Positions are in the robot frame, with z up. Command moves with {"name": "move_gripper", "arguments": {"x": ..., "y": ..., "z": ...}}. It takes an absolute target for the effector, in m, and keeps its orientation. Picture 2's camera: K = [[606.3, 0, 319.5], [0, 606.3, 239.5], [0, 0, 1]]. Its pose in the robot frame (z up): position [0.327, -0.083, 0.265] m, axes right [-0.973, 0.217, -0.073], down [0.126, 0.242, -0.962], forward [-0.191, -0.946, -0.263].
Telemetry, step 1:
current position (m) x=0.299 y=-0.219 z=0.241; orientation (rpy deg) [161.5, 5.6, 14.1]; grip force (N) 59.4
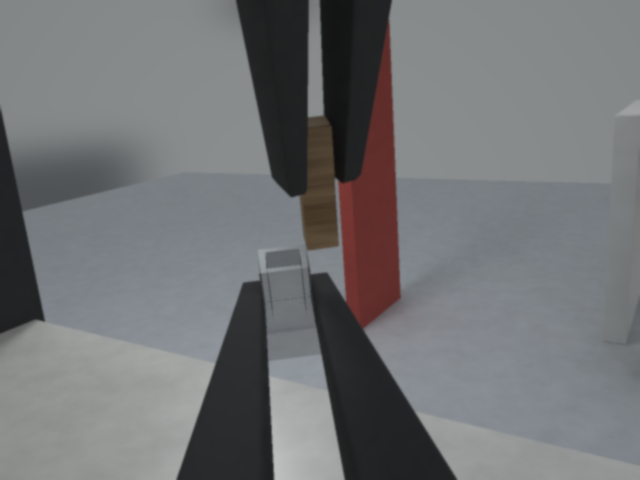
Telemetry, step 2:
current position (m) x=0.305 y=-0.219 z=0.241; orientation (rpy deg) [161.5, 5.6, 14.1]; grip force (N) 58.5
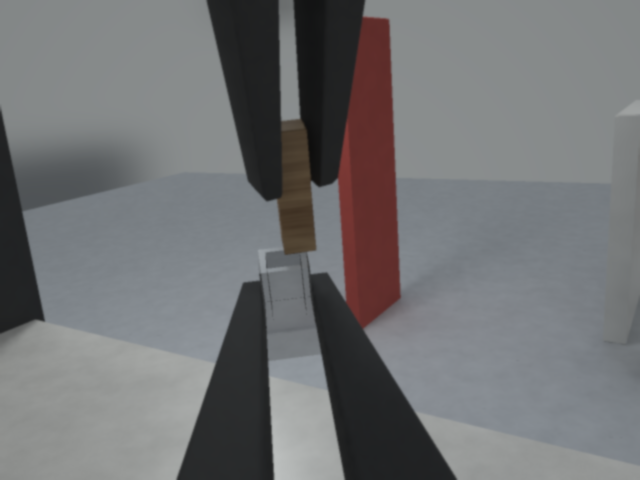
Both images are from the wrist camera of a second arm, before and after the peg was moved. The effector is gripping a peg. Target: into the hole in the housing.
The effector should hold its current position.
{"name": "move_gripper", "arguments": {"x": 0.305, "y": -0.219, "z": 0.241}}
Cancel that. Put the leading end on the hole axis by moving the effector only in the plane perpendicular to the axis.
{"name": "move_gripper", "arguments": {"x": 0.310, "y": -0.215, "z": 0.240}}
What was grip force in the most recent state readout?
58.5 N
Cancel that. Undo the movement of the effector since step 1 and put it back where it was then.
{"name": "move_gripper", "arguments": {"x": 0.299, "y": -0.219, "z": 0.241}}
